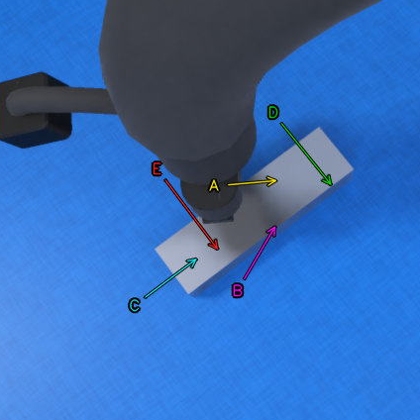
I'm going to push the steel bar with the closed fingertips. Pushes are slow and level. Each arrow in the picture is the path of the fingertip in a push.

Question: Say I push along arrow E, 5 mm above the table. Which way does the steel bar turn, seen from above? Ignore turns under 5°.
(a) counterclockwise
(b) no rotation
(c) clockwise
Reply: a
